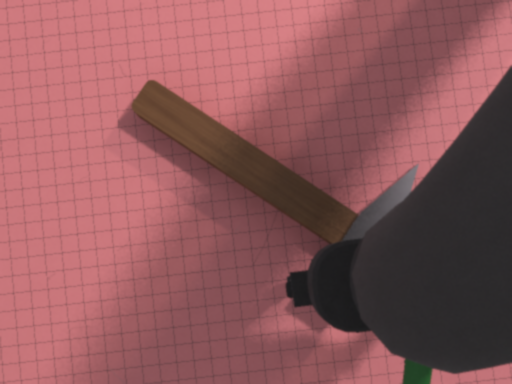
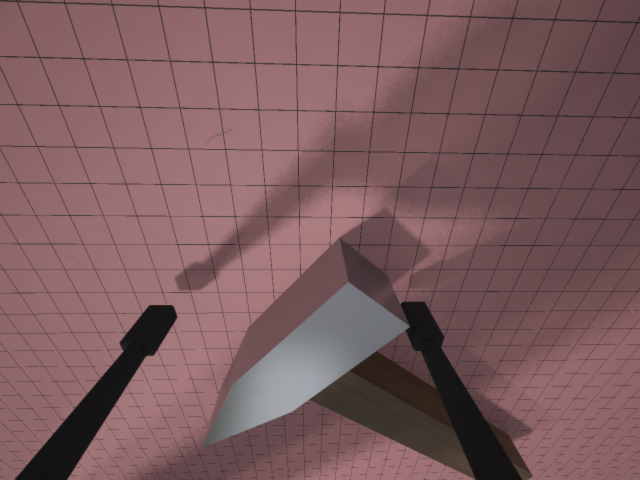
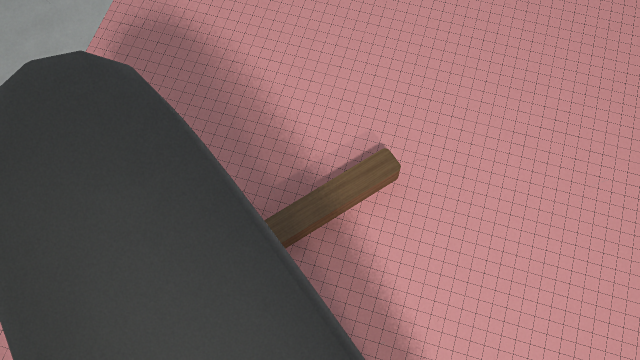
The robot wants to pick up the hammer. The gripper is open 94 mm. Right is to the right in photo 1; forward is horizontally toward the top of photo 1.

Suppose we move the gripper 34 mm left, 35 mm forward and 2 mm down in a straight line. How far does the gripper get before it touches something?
About 36 mm
